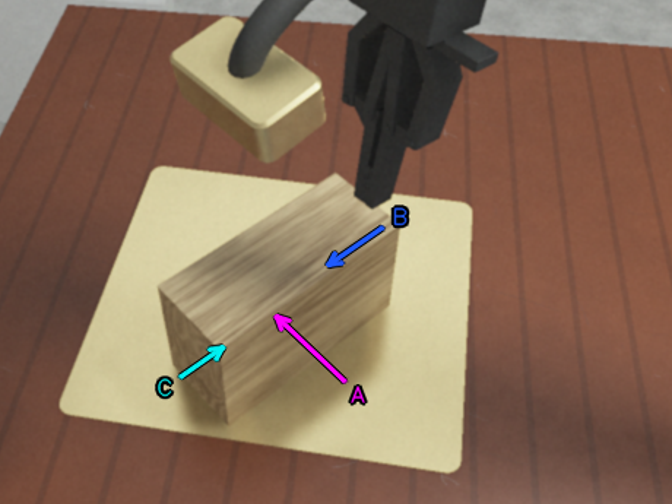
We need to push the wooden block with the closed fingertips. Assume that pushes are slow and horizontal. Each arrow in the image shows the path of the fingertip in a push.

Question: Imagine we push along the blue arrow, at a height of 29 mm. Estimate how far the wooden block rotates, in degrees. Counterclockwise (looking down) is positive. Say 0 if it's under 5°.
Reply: 0
